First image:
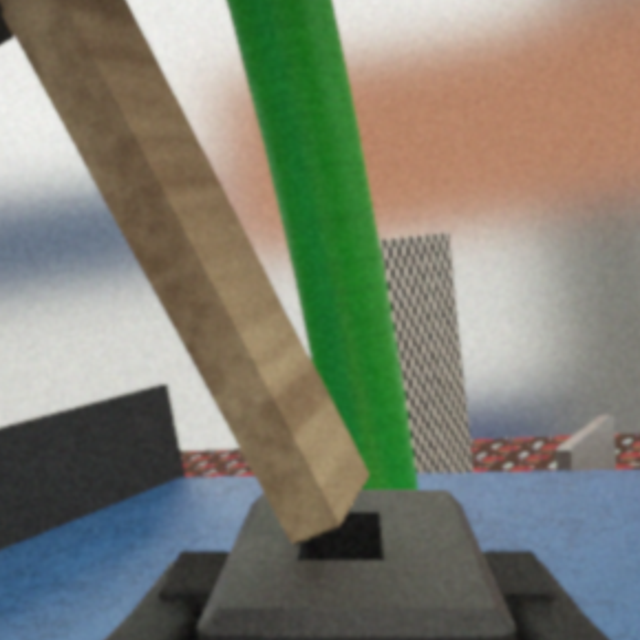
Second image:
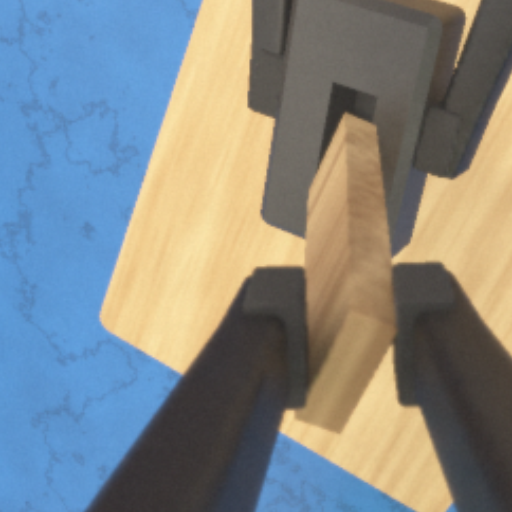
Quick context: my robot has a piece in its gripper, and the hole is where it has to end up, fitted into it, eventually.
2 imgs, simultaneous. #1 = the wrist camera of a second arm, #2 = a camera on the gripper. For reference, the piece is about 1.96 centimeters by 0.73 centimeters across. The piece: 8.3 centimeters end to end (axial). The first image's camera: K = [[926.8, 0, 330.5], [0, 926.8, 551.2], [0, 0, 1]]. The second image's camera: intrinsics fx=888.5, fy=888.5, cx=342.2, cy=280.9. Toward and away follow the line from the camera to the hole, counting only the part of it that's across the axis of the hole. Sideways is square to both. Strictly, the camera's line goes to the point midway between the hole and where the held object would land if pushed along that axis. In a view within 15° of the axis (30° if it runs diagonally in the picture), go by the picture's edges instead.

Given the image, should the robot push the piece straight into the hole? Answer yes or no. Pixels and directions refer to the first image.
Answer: No. Tilt the piece's tail end 27° right, pivoting on its leading end. Roll it 13° counterclockwise, as seen from its tail end. Move the piece 3 mm towards the camera. Then slide it straight in.
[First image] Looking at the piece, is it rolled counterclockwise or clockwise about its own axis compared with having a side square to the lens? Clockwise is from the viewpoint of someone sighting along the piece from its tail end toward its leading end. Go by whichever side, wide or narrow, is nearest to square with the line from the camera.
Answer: clockwise
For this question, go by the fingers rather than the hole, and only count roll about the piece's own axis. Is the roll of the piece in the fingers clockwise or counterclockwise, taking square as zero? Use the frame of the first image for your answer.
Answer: clockwise
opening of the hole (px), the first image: (342, 534)
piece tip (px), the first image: (333, 509)
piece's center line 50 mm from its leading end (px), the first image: (151, 163)
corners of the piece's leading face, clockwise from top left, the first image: (327, 494), (370, 476), (341, 526), (293, 546)
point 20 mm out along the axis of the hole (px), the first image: (341, 386)
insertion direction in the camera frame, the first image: [0.01, 0.95, 0.30]
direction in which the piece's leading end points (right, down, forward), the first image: [0.46, 0.85, 0.26]
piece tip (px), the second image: (341, 157)
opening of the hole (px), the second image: (345, 139)
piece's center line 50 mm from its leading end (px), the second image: (343, 265)
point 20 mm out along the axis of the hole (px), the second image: (302, 163)
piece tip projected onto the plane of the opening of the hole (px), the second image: (347, 154)
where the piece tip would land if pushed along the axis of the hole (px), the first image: (334, 527)
